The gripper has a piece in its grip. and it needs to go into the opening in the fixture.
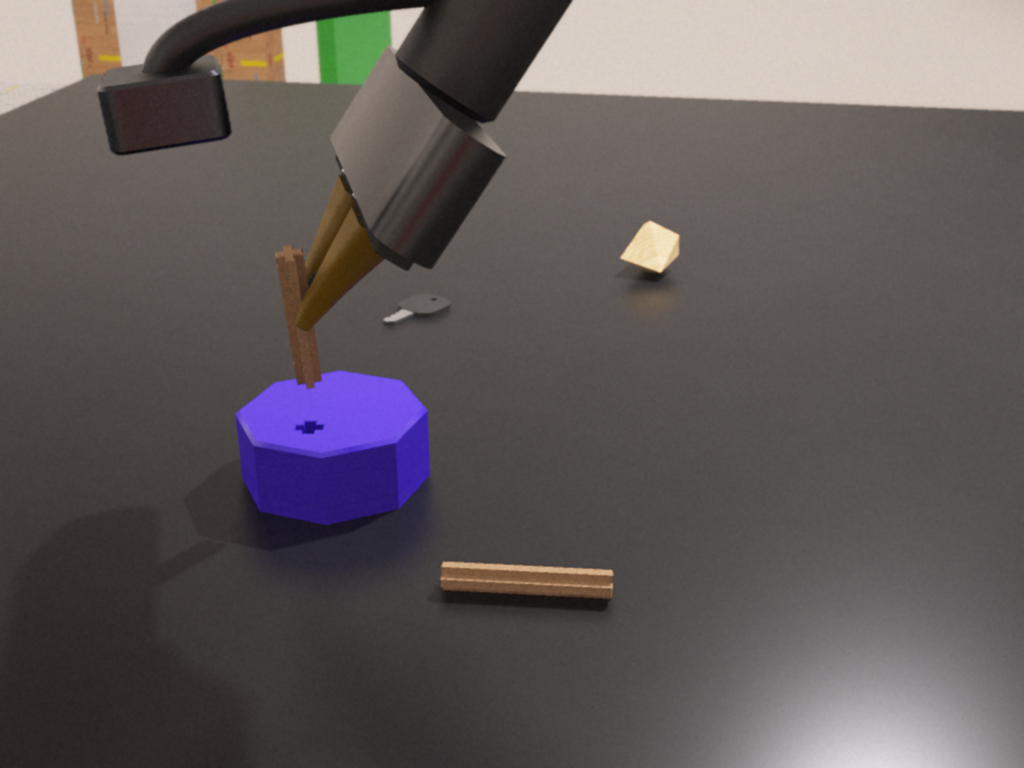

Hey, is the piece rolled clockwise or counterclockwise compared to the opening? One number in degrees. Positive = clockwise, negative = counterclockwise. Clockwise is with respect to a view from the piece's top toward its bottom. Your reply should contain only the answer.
-12

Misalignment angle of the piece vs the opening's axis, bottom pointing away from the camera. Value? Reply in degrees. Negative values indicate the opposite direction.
16

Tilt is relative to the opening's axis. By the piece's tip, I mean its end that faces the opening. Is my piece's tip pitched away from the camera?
Yes.

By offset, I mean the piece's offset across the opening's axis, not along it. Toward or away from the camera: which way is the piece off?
Toward the camera

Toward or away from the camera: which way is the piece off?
Toward the camera

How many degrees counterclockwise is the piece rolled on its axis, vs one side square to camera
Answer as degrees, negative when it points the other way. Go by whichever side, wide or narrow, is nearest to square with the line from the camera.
1

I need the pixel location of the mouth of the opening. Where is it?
(309, 427)

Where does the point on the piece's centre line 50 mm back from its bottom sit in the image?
(293, 281)

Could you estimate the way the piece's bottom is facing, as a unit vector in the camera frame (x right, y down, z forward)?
[0.02, 0.75, 0.66]

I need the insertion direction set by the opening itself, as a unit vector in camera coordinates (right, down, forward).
[0.01, 0.90, 0.43]

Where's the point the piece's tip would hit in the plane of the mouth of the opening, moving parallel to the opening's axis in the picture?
(313, 431)

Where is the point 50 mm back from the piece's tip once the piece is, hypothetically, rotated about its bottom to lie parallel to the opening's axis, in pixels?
(299, 263)

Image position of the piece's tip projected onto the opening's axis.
(304, 376)
